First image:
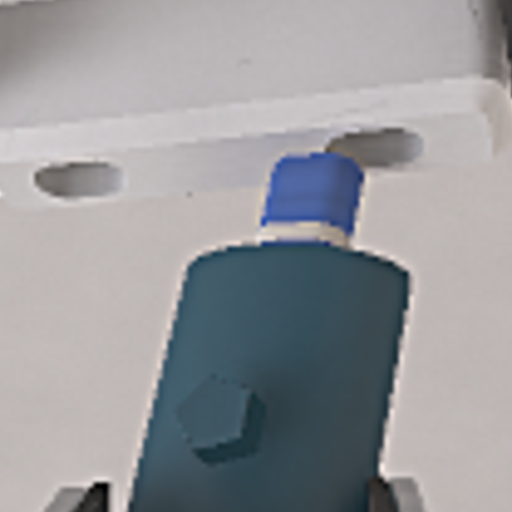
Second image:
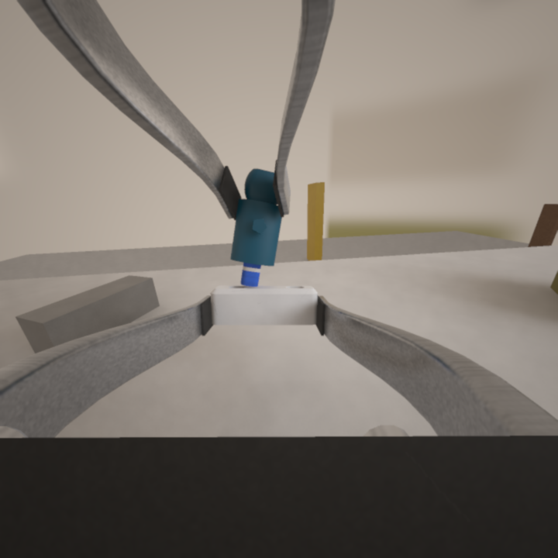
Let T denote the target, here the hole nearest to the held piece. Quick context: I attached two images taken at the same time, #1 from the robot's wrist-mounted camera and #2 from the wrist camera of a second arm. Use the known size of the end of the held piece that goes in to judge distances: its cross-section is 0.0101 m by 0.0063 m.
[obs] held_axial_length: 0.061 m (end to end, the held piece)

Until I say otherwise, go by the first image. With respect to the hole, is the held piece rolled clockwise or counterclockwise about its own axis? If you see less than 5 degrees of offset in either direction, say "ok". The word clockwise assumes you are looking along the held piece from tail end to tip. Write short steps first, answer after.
Across its tip, its midline runs from x=278, y=172 to x=360, y=167
Matched to the hole, that would run from x=276, y=168 to x=362, y=171
So it's rolled about 9° counterclockwise
Final answer: Counterclockwise

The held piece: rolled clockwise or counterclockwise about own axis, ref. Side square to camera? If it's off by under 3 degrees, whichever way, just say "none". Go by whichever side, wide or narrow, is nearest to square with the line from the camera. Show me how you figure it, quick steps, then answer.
Across its tip, its midline runs from x=278, y=172 to x=360, y=167
Square to the camera, that would run from x=275, y=160 to x=362, y=179
So it's rolled about 27° counterclockwise
Final answer: Counterclockwise

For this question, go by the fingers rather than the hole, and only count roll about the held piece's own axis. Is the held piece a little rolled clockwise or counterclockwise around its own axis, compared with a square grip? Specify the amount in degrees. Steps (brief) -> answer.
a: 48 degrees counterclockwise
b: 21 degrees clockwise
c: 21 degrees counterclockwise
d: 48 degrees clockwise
Across its tip, its midline runs from x=278, y=172 to x=360, y=167
Square in the fingers, that would run from x=275, y=163 to x=363, y=176
So it's rolled about 21° counterclockwise
Final answer: c

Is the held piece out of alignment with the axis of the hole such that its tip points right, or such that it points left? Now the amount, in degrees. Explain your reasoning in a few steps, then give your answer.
Tip at x=319, y=169
30 mm back along its center line: x=264, y=429
If it were straight, that would be at x=313, y=429
The difference has a component of 50.1 px left
At about 10.26 px/mm, that's 50.1 / 10.26 = 4.9 mm
Its tail end leans asin(4.9 / 30) = 9° that way, so its tip points right
Final answer: 9 degrees right

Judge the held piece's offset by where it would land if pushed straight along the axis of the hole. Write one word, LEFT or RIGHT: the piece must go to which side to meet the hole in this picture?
RIGHT

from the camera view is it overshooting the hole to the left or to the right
to the left
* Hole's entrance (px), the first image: x=375, y=149
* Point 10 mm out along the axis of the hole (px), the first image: x=375, y=231
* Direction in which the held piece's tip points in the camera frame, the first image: [0.18, -0.91, 0.38]
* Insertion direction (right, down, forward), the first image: [0.02, -0.91, 0.41]
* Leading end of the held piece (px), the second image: x=249, y=285
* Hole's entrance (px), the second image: x=237, y=287
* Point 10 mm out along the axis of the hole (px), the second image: x=237, y=269
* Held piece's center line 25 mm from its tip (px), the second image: x=255, y=241
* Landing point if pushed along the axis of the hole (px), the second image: x=249, y=286
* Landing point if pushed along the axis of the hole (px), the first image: x=319, y=162

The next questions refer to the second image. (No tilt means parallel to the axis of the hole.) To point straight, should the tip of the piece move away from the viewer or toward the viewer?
toward

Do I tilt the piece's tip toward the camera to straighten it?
Yes.
